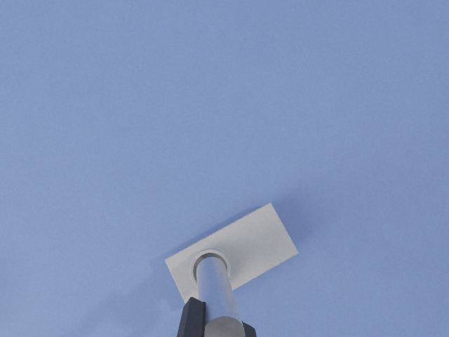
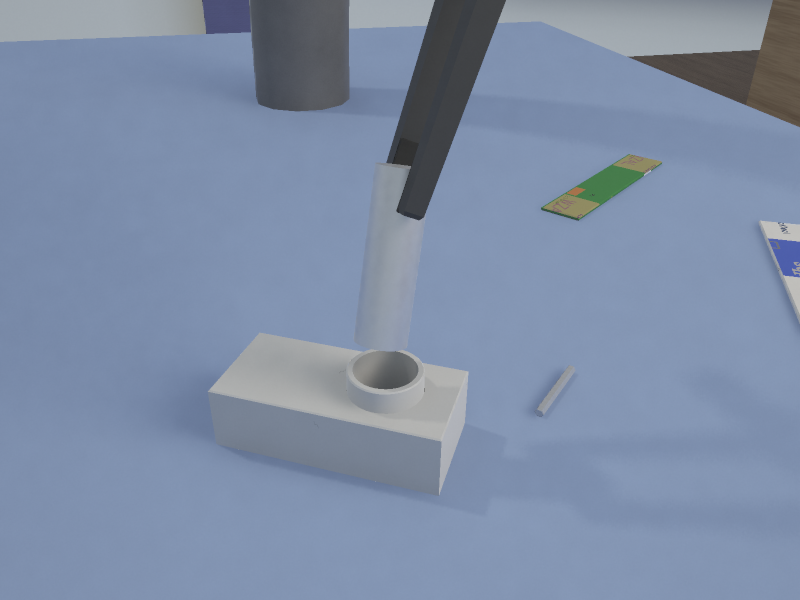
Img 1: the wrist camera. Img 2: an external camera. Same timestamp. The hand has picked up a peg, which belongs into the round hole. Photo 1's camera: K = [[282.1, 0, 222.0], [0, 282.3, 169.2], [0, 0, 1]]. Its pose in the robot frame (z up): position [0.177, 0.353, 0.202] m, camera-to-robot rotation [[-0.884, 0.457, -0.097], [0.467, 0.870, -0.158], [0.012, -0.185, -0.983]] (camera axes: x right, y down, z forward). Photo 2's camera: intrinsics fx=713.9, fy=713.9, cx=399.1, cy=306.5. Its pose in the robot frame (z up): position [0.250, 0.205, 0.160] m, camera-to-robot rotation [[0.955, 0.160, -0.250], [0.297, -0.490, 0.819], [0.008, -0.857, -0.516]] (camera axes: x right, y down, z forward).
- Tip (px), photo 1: (211, 271)
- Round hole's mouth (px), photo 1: (210, 270)
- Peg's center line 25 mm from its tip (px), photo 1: (215, 296)
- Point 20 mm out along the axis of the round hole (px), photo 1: (209, 277)
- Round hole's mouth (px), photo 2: (385, 369)
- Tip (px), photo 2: (380, 342)
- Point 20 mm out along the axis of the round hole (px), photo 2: (385, 313)
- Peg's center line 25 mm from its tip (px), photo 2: (391, 261)
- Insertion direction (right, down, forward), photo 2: [-0.01, 0.86, 0.52]
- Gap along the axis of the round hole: 1.02 cm
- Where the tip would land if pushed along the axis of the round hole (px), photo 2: (380, 369)
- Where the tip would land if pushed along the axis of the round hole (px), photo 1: (211, 268)
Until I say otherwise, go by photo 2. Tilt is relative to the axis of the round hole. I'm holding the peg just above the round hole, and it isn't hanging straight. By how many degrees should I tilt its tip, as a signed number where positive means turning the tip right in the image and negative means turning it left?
7.5°
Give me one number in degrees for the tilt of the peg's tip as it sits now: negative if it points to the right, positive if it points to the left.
+7.5°
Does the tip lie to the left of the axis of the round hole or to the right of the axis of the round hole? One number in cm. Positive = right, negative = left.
-0.15
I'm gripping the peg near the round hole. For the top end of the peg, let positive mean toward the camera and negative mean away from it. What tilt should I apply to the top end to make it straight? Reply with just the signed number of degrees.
16.4
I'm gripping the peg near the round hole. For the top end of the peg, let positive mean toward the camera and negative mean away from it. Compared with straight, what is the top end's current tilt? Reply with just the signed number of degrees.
-16.4
